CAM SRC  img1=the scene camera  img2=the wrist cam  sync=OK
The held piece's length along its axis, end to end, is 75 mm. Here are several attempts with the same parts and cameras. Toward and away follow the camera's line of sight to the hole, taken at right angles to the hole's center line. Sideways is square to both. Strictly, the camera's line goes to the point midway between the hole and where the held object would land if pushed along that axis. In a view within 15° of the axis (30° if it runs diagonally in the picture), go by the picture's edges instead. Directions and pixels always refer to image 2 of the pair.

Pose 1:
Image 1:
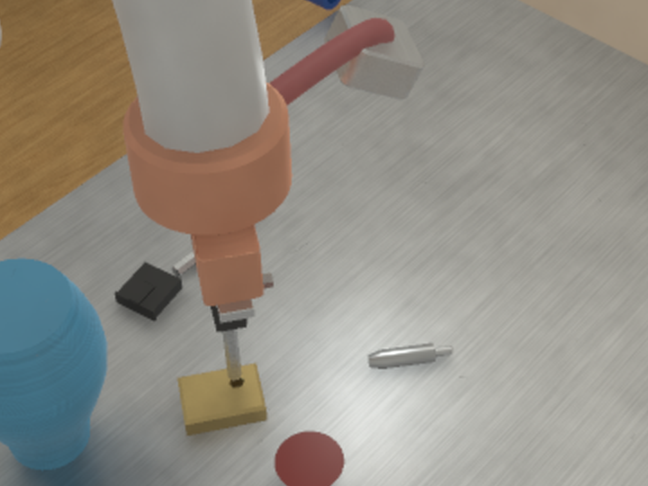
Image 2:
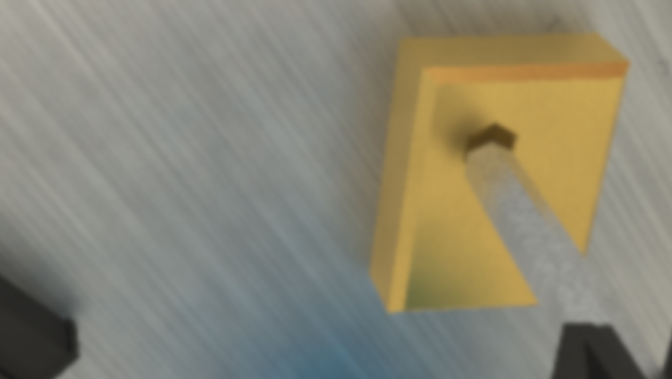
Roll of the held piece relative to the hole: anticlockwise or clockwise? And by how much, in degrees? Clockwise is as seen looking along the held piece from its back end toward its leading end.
0°
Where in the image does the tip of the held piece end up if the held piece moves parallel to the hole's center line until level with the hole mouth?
[478, 151]

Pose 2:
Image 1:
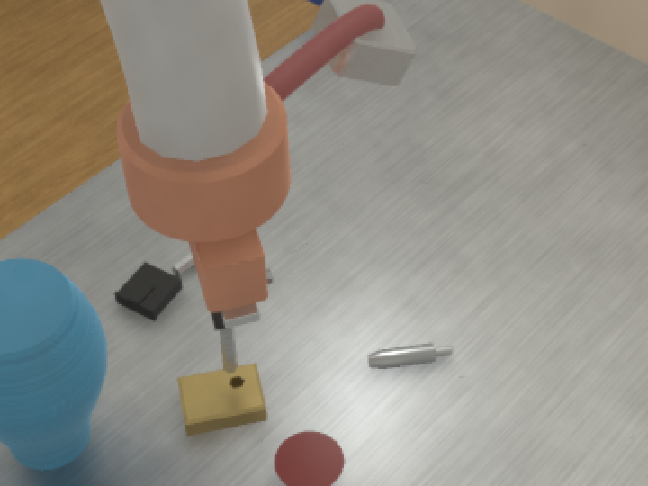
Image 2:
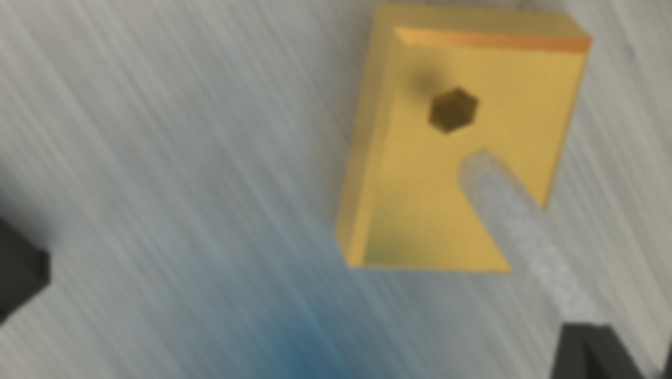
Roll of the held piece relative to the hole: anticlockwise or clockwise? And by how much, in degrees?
anticlockwise, 4°
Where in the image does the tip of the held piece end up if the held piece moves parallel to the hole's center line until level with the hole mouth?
[451, 125]

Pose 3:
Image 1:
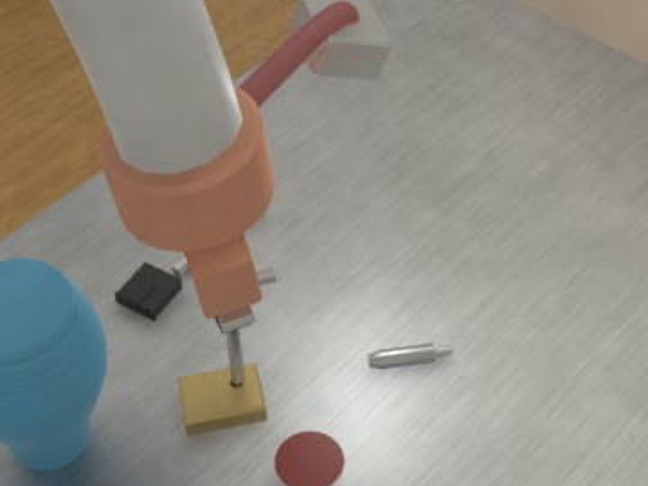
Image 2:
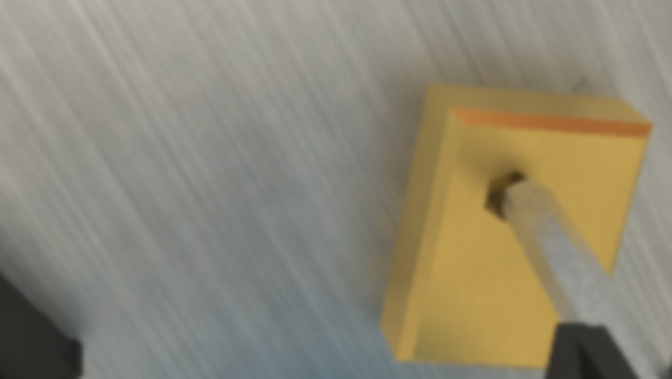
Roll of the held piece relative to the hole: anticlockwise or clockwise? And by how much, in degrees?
anticlockwise, 5°
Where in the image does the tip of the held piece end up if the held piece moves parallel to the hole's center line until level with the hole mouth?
[518, 191]

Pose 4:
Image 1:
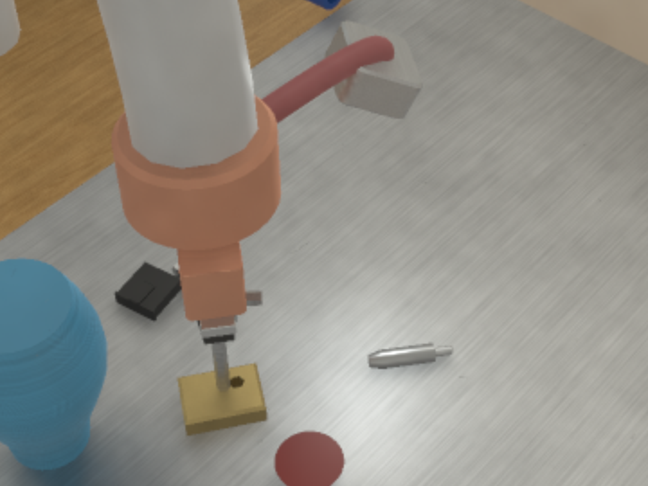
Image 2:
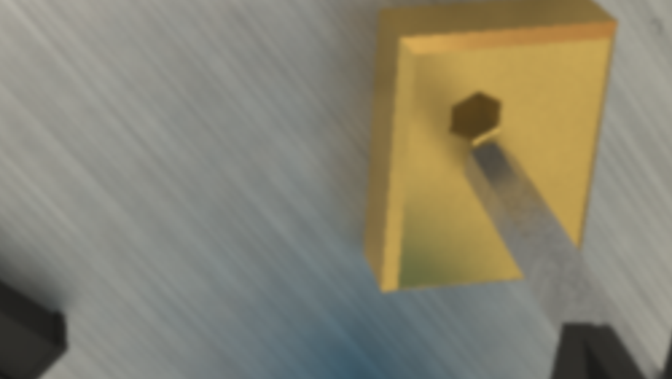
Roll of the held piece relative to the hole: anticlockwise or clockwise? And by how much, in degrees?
clockwise, 9°
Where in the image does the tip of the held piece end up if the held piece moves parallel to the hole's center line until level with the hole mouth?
[485, 160]

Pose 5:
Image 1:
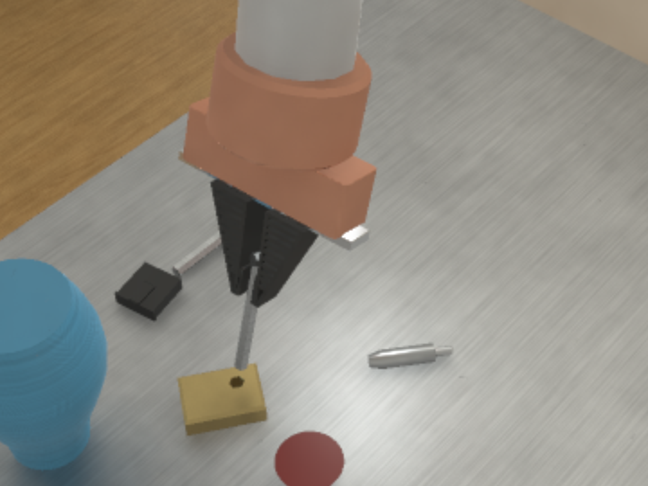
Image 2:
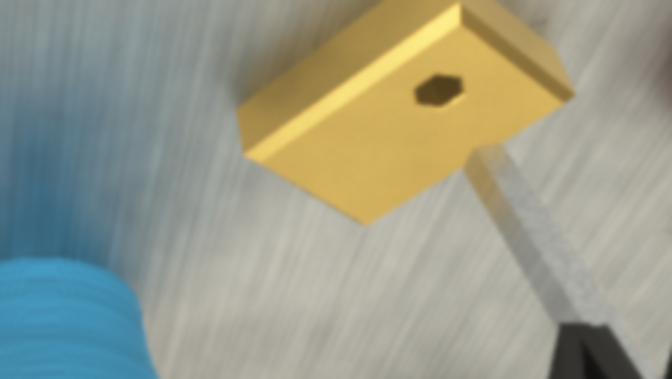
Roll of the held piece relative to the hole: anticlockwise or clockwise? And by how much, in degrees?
anticlockwise, 22°
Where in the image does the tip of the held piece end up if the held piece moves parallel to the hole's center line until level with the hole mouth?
[460, 87]
